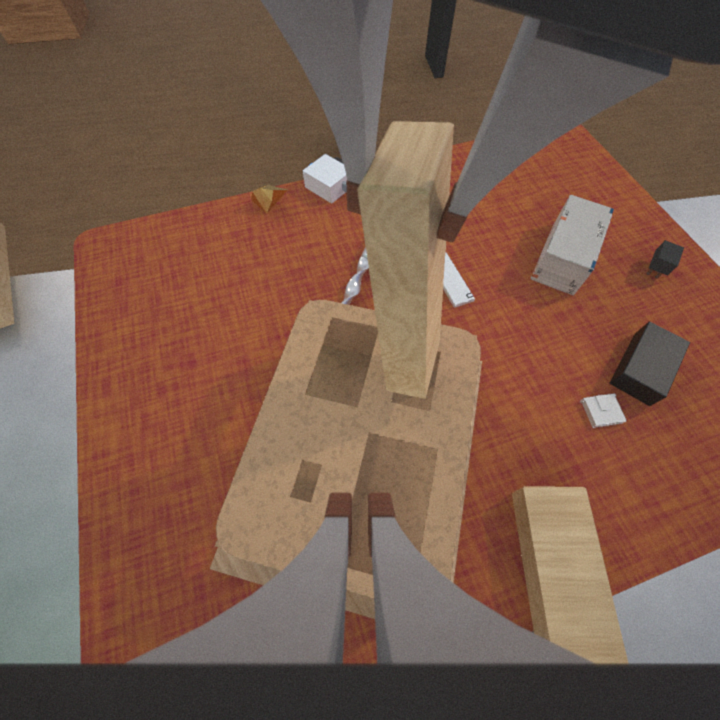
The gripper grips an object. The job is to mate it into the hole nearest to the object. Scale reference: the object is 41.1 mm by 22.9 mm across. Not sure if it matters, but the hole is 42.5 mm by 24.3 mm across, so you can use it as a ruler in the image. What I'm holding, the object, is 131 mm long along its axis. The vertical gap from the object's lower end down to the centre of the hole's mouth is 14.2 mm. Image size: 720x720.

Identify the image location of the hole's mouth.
[416, 376]

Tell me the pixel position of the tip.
[413, 366]

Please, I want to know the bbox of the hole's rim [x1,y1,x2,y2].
[390, 343, 440, 411]

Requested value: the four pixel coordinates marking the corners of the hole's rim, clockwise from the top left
[404, 343], [440, 351], [429, 411], [390, 402]

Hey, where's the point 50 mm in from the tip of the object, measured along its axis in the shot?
[412, 312]

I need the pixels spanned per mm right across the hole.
1.6

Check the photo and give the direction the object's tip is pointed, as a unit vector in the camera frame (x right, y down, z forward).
[0.13, 0.56, 0.82]

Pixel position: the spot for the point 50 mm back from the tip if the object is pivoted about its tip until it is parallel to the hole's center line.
[425, 321]

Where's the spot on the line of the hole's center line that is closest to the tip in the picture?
[419, 366]

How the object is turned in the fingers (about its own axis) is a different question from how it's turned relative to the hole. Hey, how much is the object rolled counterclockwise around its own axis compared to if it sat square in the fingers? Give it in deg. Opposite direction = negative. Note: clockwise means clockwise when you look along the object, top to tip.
-1.0

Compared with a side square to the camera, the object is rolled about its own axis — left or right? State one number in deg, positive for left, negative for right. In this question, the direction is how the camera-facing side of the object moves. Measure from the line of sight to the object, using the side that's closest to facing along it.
14.4

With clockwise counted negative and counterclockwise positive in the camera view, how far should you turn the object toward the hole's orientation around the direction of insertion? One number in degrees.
+2.7°

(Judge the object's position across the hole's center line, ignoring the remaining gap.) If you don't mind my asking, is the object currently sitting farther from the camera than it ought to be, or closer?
closer

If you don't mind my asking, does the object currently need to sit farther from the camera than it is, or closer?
farther

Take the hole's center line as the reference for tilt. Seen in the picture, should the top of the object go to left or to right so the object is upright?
right

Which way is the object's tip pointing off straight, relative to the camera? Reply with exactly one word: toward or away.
toward

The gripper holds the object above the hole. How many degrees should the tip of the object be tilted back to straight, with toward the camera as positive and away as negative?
-4.3°

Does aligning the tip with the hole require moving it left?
No
